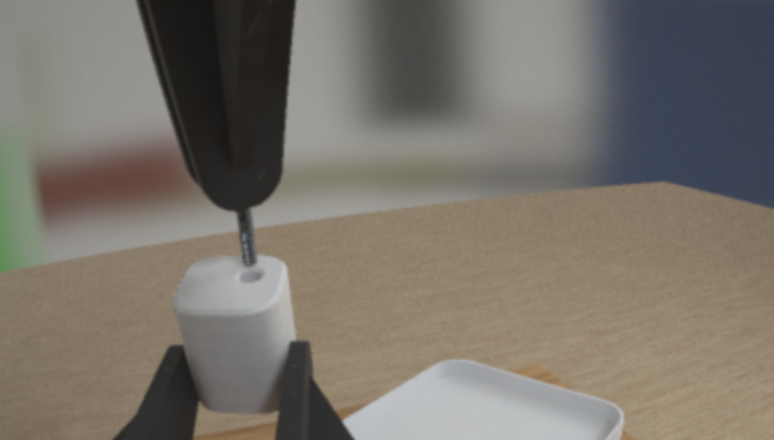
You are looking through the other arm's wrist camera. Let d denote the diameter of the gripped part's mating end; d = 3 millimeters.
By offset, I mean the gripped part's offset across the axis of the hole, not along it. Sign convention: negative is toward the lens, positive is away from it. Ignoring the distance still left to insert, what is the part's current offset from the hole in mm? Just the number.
3.7

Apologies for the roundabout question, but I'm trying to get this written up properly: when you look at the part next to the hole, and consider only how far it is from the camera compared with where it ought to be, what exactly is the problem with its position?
It's too far from the camera

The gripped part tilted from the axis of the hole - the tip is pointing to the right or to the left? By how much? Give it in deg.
1° left

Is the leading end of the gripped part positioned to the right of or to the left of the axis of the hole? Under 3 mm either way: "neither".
neither

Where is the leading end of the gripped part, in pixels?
(250, 263)

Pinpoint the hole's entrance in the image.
(249, 274)

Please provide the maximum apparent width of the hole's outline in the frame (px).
23

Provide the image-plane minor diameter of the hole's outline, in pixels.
12

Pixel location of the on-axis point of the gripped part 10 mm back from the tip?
(244, 216)

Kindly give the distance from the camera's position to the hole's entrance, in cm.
11.0 cm

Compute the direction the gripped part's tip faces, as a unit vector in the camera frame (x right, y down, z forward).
[0.00, 0.85, 0.53]

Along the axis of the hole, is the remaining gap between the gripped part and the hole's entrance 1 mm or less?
yes

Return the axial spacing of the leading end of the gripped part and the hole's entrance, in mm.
0.2

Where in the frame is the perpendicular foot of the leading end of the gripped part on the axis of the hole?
(249, 273)

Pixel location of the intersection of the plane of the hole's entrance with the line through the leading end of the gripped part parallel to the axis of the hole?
(250, 264)

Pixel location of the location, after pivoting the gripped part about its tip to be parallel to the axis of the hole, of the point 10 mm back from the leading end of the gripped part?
(243, 217)
